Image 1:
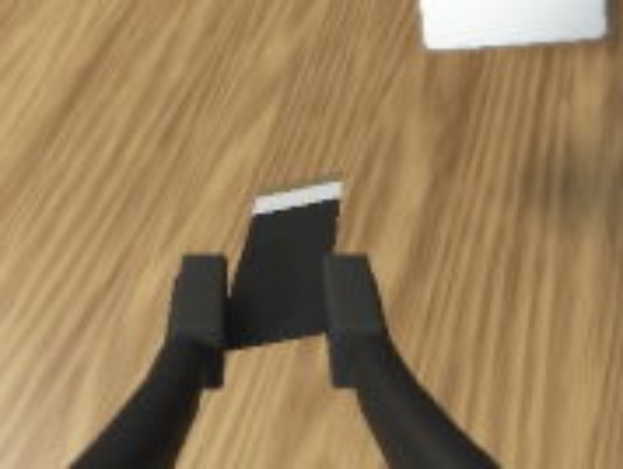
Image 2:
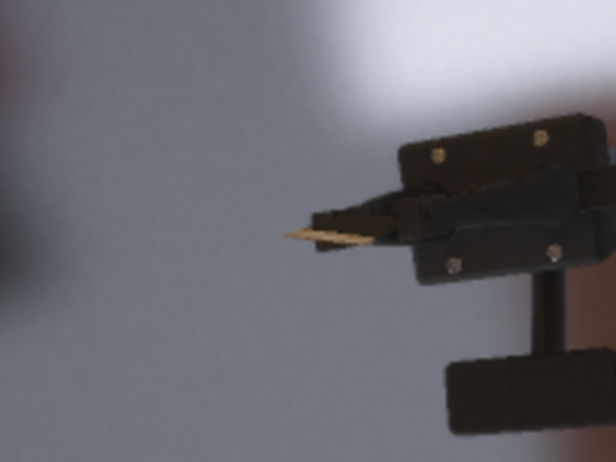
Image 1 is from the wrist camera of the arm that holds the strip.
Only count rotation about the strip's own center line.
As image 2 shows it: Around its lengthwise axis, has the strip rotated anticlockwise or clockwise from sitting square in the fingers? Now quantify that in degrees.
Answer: Clockwise, 15.7 degrees
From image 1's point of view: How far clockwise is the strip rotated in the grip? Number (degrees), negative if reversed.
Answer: -15.7
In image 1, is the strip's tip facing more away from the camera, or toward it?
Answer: Away
